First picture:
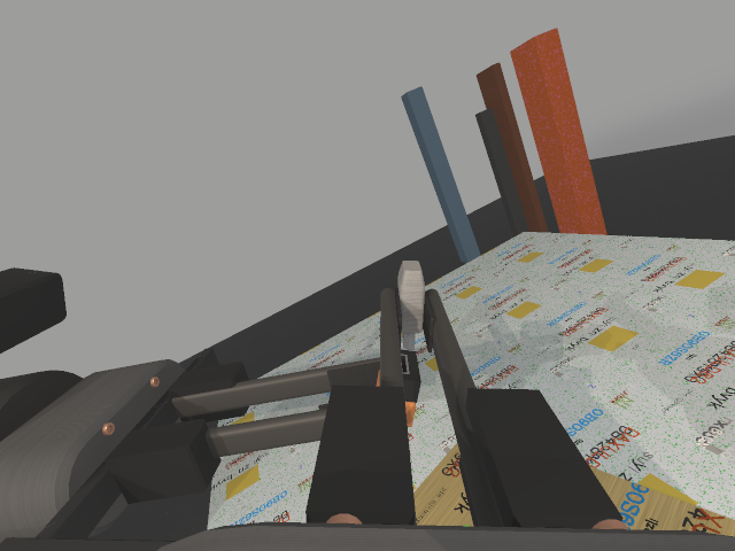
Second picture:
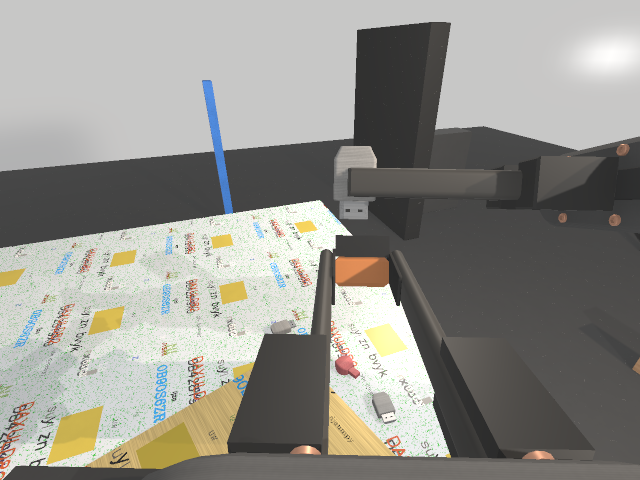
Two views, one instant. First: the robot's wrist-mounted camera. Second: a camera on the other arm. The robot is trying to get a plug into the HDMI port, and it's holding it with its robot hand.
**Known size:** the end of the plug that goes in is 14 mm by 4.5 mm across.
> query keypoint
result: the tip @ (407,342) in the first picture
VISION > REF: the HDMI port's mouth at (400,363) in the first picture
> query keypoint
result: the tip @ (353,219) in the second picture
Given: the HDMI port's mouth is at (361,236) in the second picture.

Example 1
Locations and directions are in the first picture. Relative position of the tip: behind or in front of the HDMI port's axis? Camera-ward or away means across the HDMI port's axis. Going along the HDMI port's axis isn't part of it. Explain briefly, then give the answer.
The first picture: tip at (407,342), HDMI port at (400,363)
The second picture: tip at (353,219), HDMI port at (361,236)
Let g be the gap along the axis, d the offset away from the first picture's camera, and s the offset to the right in the first picture
s ≈ 1.4 mm
In the first picture it looks 9.3 mm out along the axis: 0.87 g + 0.49 d = 9.3
In the second picture it looks -3.9 mm across the axis (right is positive): -1.0 d + 0.06 s = -3.9
Solving: g = 8.4 mm, d = 4.0 mm
So: Behind
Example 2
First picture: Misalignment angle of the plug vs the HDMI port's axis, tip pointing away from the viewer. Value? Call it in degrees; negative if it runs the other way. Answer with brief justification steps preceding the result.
Tip at (407,342)
30 mm back along its center line: (411,276)
If it were straight, that would be at (420,277)
The difference has a component of 0.5 px toward the viewer
At about 0.71 px/mm, that's 0.5 / 0.71 = 0.7 mm
Its back end leans asin(0.7 / 30) = 1° that way, so its tip points away from the viewer
So: 1
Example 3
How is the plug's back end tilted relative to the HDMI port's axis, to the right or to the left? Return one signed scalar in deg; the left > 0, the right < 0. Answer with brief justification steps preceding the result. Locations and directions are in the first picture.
Tip at (407,342)
30 mm back along its center line: (411,276)
If it were straight, that would be at (420,277)
The difference has a component of 8.9 px to the left
At about 2.46 px/mm, that's 8.9 / 2.46 = 3.6 mm
Its back end leans asin(3.6 / 30) = 7° that way, so its tip points to the right
So: 7
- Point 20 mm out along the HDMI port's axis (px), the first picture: (408,321)
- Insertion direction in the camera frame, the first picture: [-0.14, 0.94, 0.32]
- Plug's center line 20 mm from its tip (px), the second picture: (354,178)
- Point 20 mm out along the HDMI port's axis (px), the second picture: (361,195)
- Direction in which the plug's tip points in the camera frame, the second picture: [-0.02, 0.99, 0.11]
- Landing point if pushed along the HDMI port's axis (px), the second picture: (353,236)
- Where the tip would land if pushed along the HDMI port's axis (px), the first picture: (404,359)
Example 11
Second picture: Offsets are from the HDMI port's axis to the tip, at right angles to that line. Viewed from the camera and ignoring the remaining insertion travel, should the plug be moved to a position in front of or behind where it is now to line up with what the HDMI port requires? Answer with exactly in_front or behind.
in_front
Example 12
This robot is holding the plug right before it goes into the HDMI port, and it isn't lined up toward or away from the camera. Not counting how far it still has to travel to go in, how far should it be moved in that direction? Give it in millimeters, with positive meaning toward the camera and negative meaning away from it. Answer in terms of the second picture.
+1.7 mm
